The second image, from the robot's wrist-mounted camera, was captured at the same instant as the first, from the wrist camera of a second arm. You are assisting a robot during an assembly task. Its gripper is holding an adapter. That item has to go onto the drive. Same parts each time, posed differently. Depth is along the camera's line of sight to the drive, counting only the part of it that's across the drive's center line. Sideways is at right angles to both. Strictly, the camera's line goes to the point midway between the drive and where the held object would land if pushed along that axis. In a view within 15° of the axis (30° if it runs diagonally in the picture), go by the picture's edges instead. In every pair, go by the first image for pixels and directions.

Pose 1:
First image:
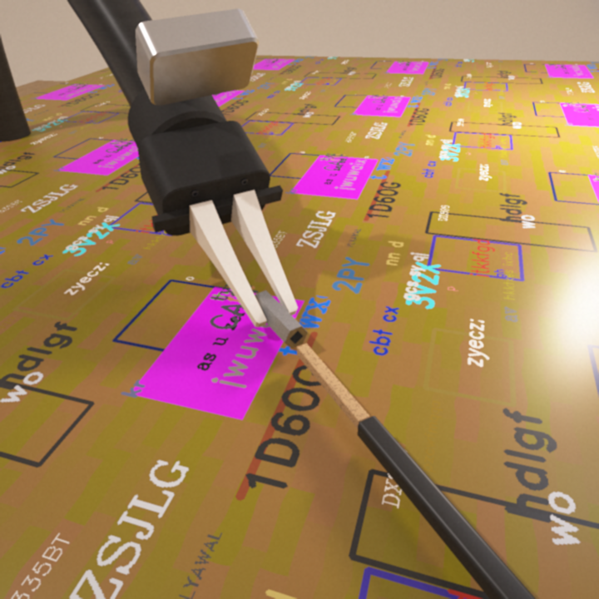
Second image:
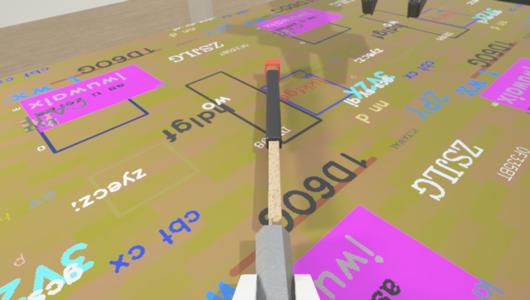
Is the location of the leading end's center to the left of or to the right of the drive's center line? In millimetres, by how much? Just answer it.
2.0 mm right
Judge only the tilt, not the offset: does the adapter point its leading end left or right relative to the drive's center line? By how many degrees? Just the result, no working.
2 degrees right
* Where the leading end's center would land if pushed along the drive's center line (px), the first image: (302, 344)
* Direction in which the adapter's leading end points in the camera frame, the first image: [0.51, 0.47, -0.72]
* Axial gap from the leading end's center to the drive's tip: 7.2 mm

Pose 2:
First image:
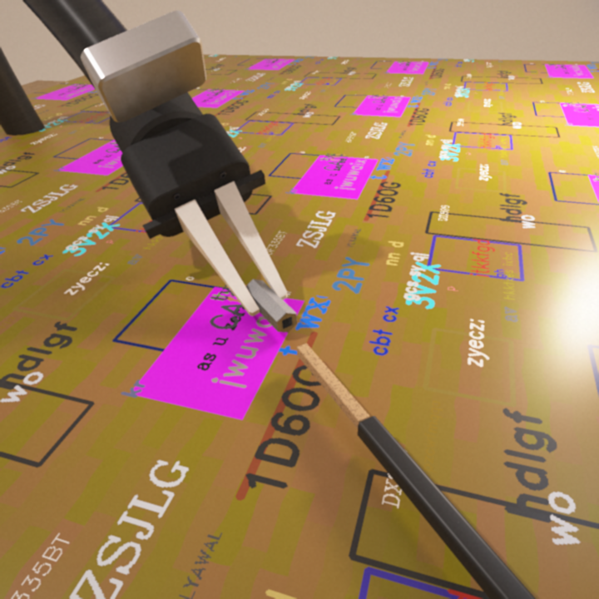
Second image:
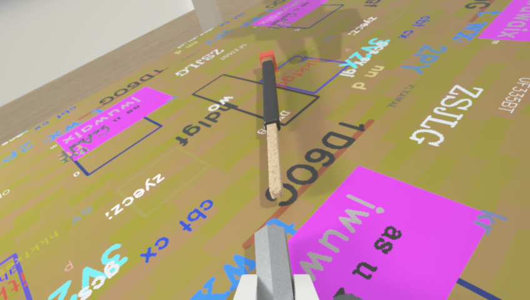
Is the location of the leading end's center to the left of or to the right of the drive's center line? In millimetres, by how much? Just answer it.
3.5 mm right
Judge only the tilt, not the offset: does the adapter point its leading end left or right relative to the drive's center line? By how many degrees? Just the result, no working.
2 degrees right
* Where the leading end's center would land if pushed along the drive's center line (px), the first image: (306, 345)
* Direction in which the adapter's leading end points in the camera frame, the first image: [0.52, 0.48, -0.71]
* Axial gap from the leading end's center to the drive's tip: 23.8 mm

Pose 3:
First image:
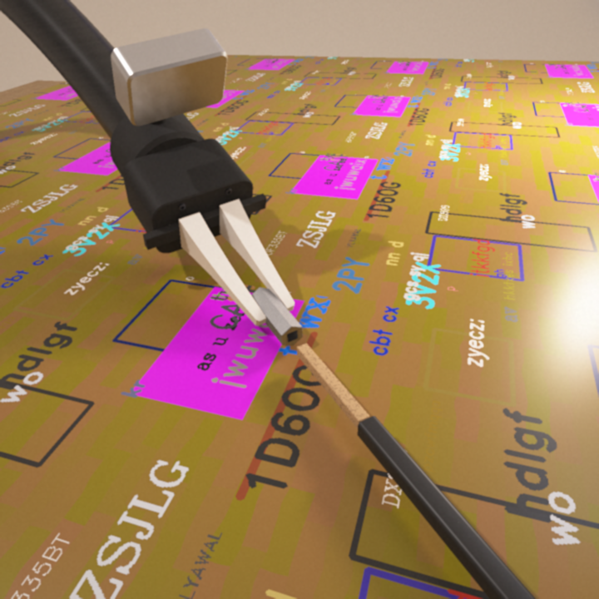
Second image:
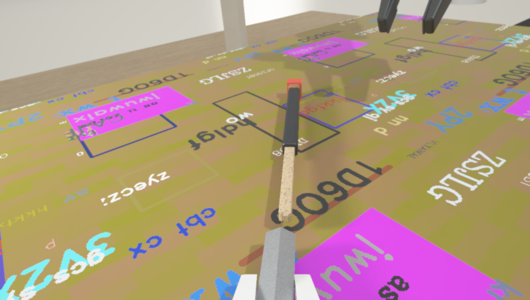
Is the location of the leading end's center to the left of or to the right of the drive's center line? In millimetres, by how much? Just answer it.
0.7 mm right
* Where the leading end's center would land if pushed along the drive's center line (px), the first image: (302, 348)
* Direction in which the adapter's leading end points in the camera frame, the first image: [0.48, 0.53, -0.70]
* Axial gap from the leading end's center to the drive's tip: 12.4 mm

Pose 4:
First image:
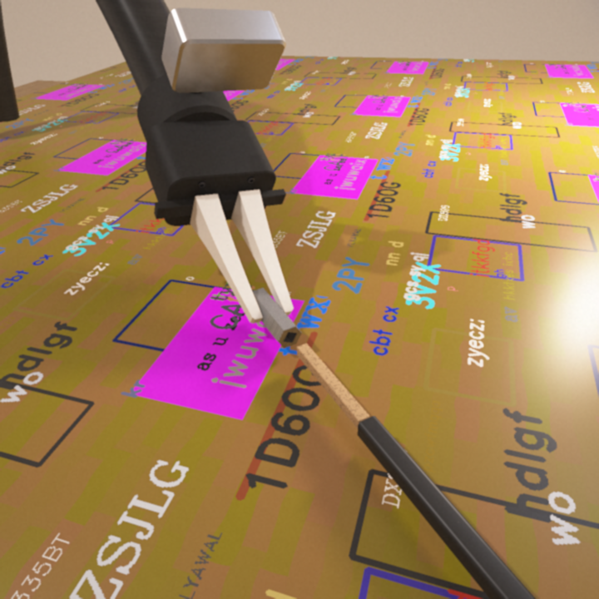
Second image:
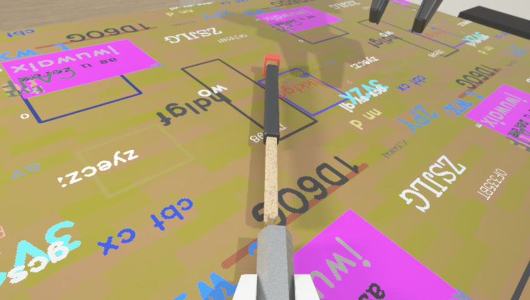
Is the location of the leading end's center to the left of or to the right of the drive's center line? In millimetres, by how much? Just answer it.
0.7 mm left
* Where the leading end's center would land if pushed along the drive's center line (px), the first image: (297, 346)
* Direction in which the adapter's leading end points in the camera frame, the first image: [0.48, 0.51, -0.71]
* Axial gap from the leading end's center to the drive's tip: 9.2 mm
